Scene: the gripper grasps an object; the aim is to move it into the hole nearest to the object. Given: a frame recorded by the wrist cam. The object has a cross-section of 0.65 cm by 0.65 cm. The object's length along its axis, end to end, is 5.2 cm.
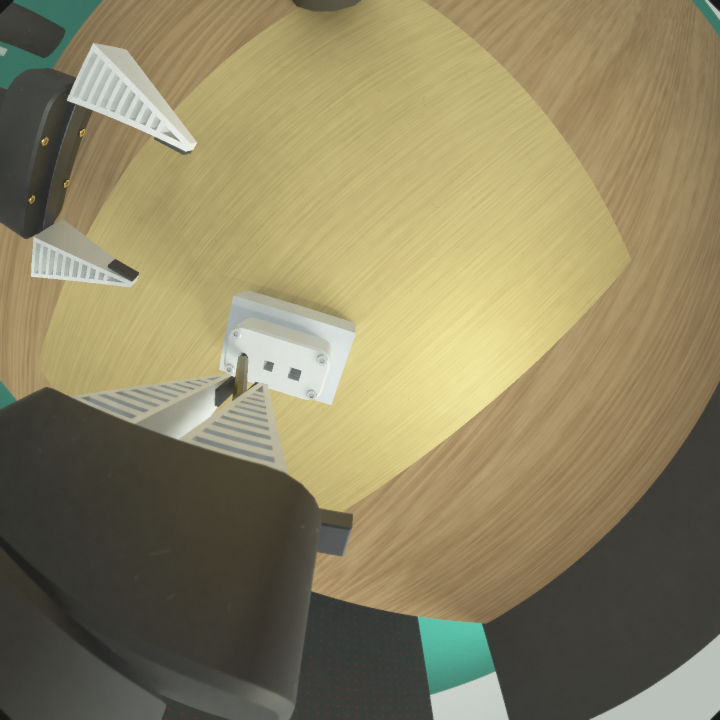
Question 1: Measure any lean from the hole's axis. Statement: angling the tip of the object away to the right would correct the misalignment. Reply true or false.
true

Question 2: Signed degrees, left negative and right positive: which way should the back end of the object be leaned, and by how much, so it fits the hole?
-16.7°

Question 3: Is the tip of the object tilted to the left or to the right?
The tip is tilted to the left.

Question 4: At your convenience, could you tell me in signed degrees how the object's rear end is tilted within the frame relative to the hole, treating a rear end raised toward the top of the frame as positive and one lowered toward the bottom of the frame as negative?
-2.0°

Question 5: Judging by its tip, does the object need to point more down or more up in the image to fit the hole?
down

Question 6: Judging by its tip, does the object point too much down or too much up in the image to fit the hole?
up

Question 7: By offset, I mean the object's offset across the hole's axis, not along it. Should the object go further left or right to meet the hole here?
left

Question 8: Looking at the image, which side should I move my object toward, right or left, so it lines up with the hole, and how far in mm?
Left, 1.4 mm

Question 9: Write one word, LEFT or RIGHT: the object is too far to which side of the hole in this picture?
RIGHT
